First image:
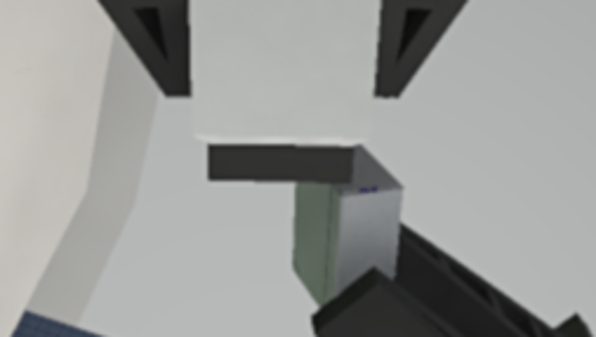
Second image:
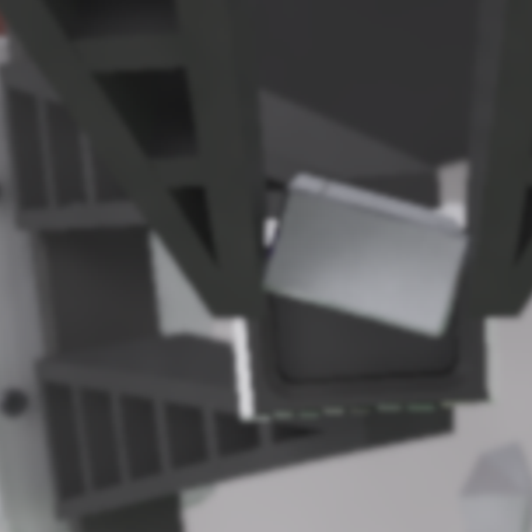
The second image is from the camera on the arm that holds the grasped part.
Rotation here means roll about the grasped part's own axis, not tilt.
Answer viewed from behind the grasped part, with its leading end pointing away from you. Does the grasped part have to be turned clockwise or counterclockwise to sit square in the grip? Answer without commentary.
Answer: Counterclockwise

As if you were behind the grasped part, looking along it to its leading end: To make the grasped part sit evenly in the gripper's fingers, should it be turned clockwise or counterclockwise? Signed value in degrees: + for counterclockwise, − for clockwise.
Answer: 16

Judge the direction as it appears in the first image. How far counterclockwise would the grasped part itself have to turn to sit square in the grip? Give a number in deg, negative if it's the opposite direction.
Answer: -16

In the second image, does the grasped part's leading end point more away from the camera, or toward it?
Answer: Away

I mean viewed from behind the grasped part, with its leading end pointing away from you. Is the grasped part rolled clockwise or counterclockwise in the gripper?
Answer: Clockwise
